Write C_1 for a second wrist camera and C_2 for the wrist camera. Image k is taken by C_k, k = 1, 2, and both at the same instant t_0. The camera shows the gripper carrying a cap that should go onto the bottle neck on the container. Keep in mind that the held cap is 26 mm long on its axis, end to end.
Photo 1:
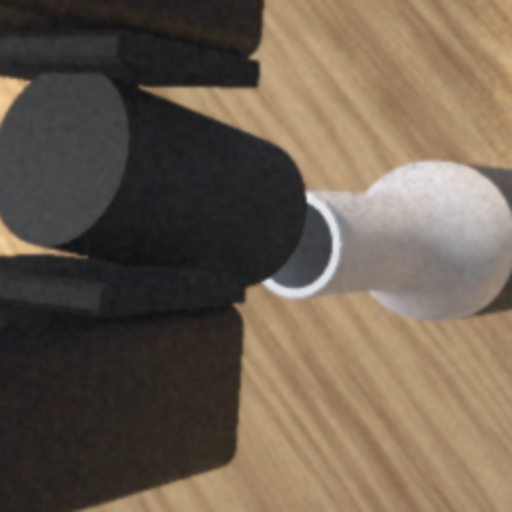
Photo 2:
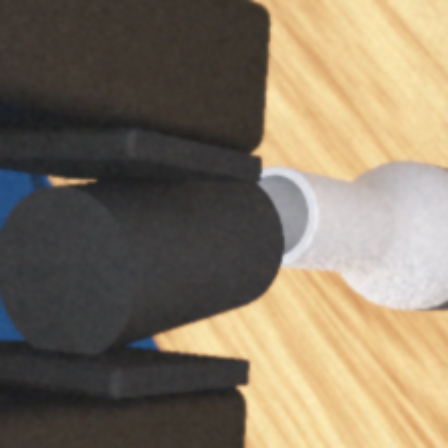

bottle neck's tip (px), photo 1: (293,244)
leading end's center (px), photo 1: (243,213)
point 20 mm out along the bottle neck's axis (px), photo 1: (180,246)
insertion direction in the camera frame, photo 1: [0.51, 0.06, 0.86]
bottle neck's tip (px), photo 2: (272,216)
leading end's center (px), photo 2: (222,238)
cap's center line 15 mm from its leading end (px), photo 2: (139,257)
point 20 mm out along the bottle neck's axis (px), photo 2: (164,200)
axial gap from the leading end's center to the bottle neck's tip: 10 mm
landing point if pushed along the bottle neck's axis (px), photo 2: (271,243)
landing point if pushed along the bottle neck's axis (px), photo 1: (294,214)
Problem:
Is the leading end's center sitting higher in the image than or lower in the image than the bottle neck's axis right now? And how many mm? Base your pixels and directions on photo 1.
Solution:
3 mm higher
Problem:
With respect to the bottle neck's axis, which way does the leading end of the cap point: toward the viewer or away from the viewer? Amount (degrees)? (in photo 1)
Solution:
2 deg toward
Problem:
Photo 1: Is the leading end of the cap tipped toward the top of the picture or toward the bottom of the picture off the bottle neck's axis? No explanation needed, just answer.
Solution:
down
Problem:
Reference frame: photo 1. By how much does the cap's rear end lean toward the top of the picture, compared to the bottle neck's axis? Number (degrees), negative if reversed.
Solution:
10
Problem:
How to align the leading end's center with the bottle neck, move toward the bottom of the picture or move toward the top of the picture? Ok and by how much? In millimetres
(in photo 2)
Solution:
3 mm up
